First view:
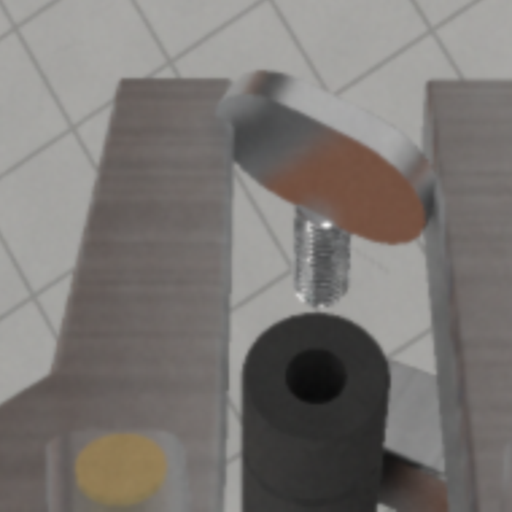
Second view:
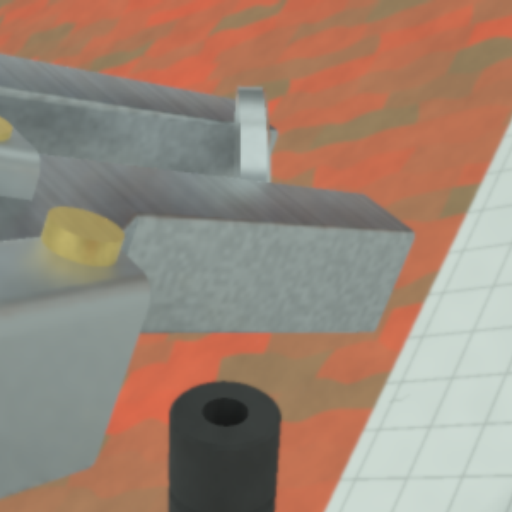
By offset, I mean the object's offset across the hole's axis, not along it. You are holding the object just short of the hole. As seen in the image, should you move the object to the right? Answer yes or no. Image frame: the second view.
No

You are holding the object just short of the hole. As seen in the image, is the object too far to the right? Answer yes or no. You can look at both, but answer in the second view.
Yes

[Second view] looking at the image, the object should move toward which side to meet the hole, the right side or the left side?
the left side

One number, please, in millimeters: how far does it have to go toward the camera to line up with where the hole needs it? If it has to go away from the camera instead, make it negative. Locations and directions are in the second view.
+0.8 mm

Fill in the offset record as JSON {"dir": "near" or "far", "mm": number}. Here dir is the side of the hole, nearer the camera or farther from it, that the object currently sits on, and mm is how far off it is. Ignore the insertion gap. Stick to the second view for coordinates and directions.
{"dir": "far", "mm": 0.8}
